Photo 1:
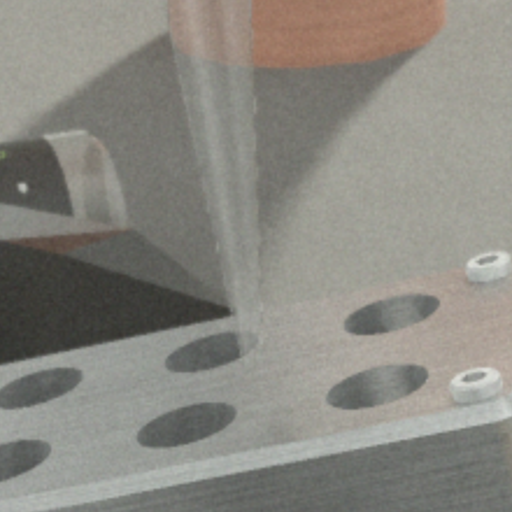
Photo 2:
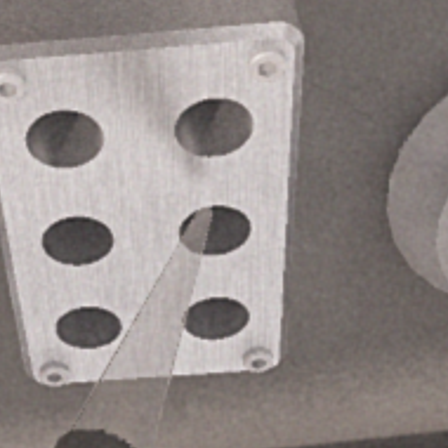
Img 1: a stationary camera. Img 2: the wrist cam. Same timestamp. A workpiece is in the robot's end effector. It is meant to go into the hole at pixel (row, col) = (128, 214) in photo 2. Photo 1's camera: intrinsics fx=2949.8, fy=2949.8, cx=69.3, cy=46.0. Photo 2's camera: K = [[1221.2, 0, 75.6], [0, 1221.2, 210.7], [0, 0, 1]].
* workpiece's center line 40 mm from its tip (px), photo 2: [125, 406]
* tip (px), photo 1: [253, 369]
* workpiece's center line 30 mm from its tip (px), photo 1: [220, 104]

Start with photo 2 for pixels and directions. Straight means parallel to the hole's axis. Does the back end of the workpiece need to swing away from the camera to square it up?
Yes
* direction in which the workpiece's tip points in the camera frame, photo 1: [0.12, 0.99, -0.10]
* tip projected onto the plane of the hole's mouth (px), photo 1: [263, 403]
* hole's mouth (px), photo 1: [377, 386]
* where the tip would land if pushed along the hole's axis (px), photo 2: [202, 193]

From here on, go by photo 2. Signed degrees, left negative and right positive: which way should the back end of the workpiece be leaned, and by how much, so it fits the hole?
+20°

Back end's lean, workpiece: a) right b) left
b
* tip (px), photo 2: [205, 212]
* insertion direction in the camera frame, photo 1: [0.28, 0.93, 0.22]

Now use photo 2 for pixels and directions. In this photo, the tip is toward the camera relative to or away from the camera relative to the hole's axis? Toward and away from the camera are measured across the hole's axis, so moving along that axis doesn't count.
away
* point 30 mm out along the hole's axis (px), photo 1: [306, 134]

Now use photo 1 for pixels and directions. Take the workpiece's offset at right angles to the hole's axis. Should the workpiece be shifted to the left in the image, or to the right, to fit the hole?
It should be shifted to the right.

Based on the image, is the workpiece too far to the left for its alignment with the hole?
Yes

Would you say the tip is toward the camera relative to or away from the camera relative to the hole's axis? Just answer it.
away

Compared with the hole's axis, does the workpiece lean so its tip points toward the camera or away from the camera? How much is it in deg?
toward, 19°

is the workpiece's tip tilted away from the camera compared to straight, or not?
no
